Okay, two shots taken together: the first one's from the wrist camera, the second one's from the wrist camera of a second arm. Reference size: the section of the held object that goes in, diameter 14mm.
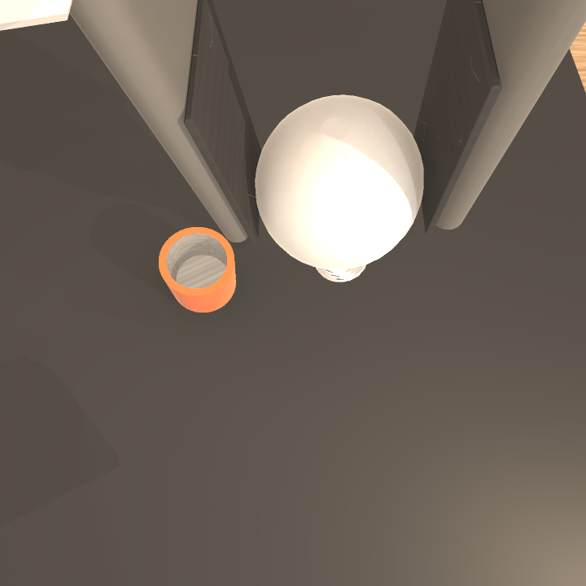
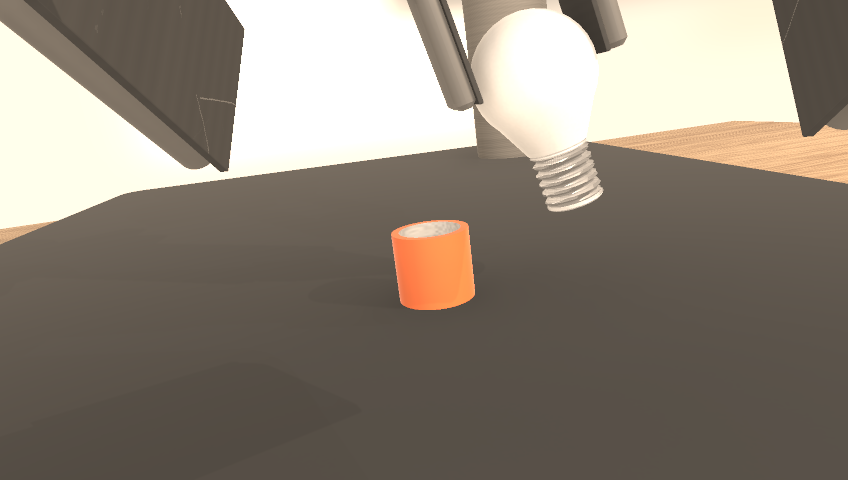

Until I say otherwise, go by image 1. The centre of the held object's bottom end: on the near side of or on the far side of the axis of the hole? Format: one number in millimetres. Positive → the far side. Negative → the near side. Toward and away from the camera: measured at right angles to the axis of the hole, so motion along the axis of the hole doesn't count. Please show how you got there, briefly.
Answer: Image 1: lower end at (340,257), hole at (197,260)
Image 2: lower end at (575,200), hole at (429,229)
Let g be the gap along the axis, d the offset away from image 1's camera, and s the offset to the right in image 1
s ≈ 35.1 mm
In image 1 it looks -9.3 mm out along the axis: 0.39 g + 0.81 d - 0.44 s = -9.3
In image 2 it looks 2.6 mm out along the axis: 0.97 g + 0.23 d - 0.02 s = 2.6
Solving: g = 1.8 mm, d = 6.7 mm
So: 6.7
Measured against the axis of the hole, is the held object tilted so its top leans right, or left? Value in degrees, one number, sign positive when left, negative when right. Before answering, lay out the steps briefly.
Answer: Lower end at (340,257)
30 mm back along its center line: (337,191)
If it were straight, that would be at (382,192)
The difference has a component of 43.7 px left
At about 5.57 px/mm, that's 43.7 / 5.57 = 7.8 mm
Its top leans asin(7.8 / 30) = 15° that way, so its lower end points right
So: 15
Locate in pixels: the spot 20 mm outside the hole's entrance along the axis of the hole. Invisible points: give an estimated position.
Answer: (184,221)
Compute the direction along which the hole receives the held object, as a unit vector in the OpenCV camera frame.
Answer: [-0.13, 0.29, 0.95]
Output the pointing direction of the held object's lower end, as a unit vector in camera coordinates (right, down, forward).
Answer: [0.14, 0.30, 0.94]
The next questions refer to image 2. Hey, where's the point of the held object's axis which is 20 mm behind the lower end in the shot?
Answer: (548,122)
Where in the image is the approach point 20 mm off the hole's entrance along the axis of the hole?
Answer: (419,144)
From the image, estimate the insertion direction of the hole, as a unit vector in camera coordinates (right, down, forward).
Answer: [0.12, 0.96, 0.25]
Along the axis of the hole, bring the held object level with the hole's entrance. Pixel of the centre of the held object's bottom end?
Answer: (575,208)
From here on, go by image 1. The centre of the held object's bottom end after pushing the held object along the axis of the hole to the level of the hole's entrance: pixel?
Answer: (338,260)
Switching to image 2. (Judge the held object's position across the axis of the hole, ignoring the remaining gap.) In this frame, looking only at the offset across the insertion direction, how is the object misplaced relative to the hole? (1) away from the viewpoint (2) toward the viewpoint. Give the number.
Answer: 1
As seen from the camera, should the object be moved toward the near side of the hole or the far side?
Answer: near
